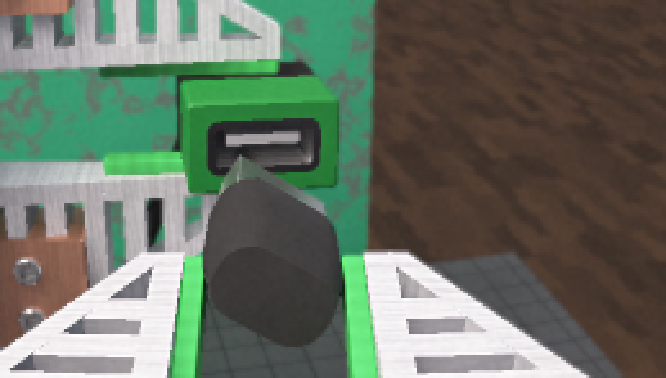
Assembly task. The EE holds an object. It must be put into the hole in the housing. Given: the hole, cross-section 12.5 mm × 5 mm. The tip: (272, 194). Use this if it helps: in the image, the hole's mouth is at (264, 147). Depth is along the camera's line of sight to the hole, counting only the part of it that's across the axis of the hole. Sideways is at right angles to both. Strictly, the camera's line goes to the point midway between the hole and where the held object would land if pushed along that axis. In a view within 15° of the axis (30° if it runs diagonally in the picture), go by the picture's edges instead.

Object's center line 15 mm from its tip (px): (272, 241)
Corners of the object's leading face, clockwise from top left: (239, 153), (325, 203), (305, 233), (220, 184)
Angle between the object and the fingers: 14°
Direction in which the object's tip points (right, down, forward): [-0.01, -0.28, 0.96]
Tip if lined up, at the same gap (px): (275, 168)
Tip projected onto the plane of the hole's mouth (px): (262, 170)
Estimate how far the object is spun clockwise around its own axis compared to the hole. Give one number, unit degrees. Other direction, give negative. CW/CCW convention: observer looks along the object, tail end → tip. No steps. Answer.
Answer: 31
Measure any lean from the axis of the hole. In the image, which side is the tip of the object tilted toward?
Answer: Right
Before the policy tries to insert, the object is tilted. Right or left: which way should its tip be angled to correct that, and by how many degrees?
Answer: Left, 8 degrees
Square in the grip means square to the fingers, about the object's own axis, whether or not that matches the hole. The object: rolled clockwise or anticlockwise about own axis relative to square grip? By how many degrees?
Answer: 31° clockwise
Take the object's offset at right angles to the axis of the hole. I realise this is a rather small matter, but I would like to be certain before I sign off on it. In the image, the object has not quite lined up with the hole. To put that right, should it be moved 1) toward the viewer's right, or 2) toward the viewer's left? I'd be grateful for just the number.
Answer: 1
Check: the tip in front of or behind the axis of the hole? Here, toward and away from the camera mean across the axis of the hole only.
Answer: Behind
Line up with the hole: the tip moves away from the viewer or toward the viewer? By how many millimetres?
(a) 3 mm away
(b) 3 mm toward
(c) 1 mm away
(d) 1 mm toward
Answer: b
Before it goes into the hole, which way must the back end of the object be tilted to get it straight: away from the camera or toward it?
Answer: The back end must be tilted 4° away from the camera.
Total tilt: 9°
